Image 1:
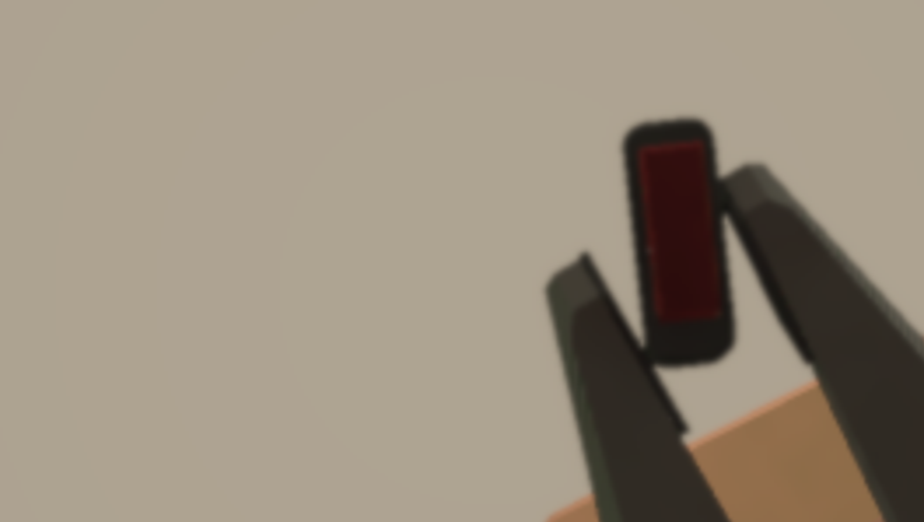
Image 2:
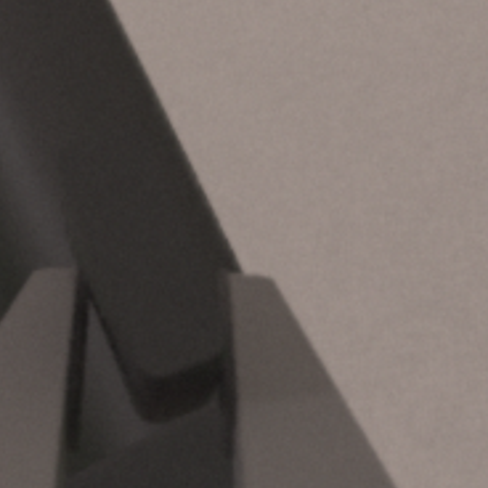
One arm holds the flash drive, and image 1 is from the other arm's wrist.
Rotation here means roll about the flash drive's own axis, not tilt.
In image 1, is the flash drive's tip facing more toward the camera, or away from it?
Toward
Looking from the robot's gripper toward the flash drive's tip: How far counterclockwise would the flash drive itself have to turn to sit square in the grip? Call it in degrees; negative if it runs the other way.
-23.3
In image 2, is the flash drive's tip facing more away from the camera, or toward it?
Away
